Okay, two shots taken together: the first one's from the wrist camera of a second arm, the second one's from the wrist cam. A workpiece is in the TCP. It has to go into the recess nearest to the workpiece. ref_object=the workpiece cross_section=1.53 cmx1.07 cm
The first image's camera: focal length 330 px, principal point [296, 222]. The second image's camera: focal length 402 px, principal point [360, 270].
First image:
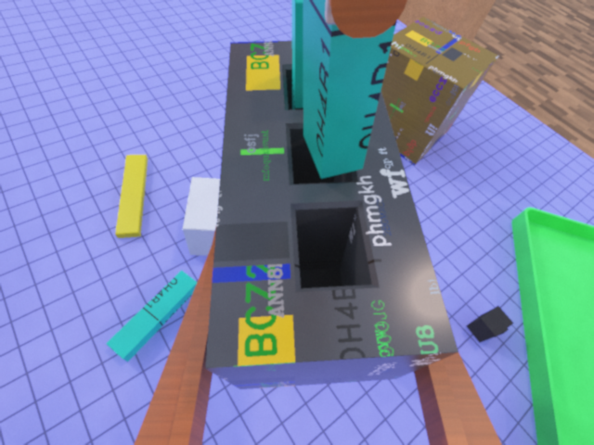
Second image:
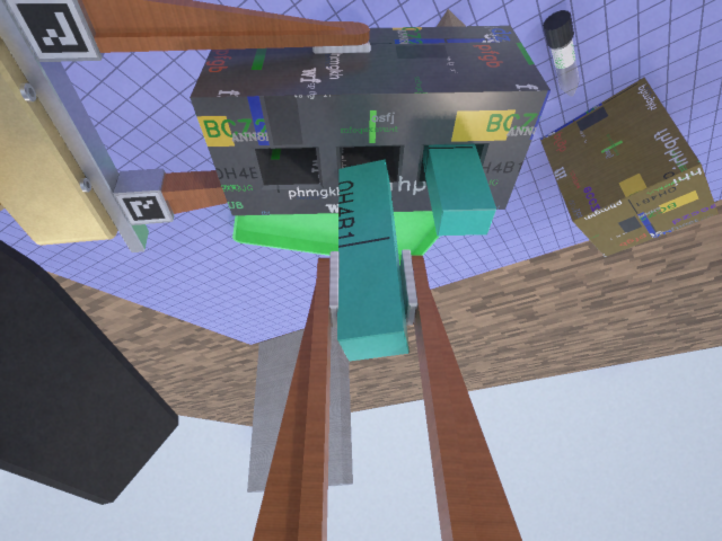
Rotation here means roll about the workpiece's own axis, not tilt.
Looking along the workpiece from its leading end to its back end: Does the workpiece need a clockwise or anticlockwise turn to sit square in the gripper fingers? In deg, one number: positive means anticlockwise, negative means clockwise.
+12

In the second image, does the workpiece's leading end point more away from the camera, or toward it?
away
